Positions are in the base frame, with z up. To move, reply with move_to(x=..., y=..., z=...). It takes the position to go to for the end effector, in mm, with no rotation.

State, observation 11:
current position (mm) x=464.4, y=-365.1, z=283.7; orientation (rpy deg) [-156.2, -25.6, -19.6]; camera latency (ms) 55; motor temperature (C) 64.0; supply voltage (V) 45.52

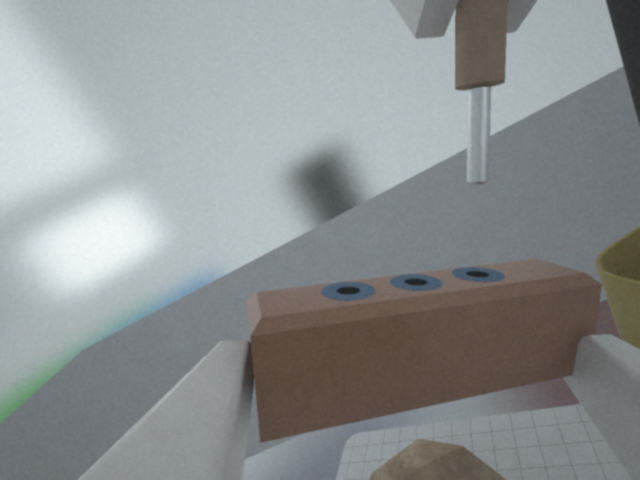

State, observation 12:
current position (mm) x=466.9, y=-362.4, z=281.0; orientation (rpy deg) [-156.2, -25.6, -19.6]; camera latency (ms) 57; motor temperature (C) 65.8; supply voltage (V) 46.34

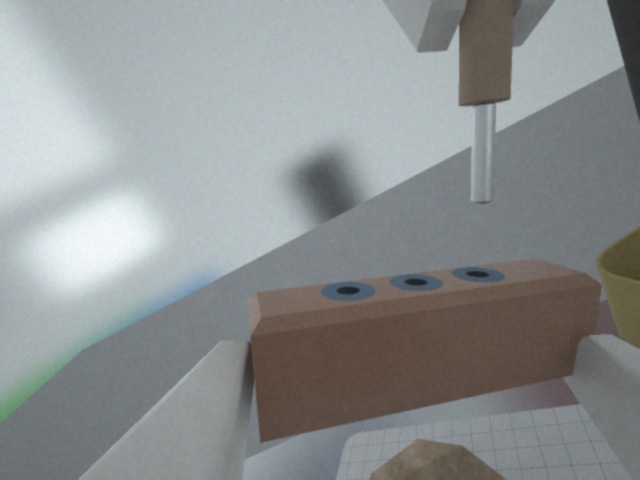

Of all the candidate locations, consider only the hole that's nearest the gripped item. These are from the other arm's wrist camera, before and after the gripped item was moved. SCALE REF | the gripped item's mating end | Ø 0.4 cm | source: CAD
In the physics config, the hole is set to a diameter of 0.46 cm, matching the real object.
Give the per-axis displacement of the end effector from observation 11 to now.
x=2.5, y=2.7, z=-2.7
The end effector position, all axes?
x=466.9, y=-362.4, z=281.0
